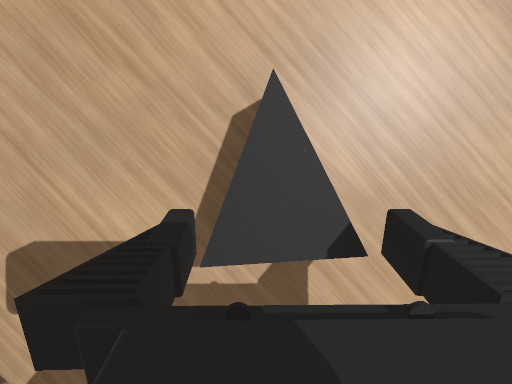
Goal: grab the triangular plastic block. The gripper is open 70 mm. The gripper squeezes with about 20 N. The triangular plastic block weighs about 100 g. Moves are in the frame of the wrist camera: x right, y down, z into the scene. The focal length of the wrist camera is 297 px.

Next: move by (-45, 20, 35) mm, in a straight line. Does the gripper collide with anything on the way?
Yes.

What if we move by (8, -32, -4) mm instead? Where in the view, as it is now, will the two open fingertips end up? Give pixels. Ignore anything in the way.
(214, 143) and (409, 143)

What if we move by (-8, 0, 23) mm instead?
(188, 224) and (343, 224)

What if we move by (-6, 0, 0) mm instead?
(178, 232) and (366, 232)

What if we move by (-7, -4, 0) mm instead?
(175, 222) and (363, 221)
